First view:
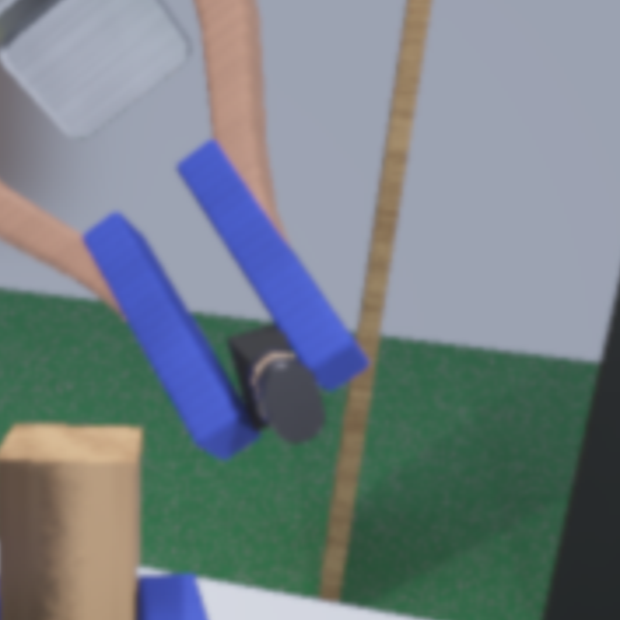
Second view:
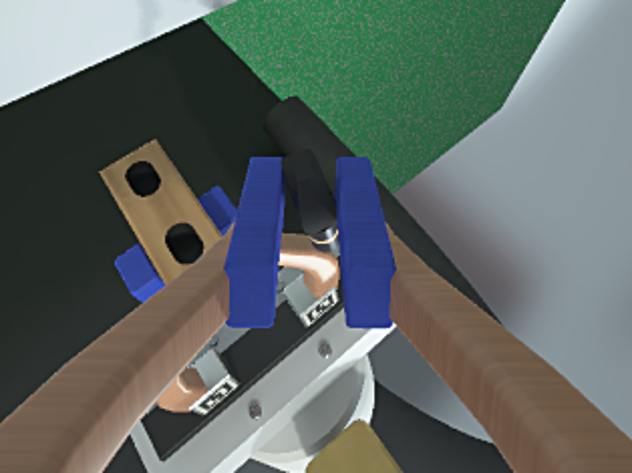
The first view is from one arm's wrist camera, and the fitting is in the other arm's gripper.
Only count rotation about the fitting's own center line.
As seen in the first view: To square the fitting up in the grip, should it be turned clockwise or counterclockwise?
Counterclockwise

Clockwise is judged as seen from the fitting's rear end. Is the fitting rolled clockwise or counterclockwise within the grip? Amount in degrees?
20.4° counterclockwise

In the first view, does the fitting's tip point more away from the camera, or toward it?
Toward

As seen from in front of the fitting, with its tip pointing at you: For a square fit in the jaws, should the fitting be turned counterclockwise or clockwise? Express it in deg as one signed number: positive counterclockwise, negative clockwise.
+20.4

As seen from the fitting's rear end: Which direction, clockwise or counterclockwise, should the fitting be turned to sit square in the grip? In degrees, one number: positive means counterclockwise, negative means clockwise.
-20.4
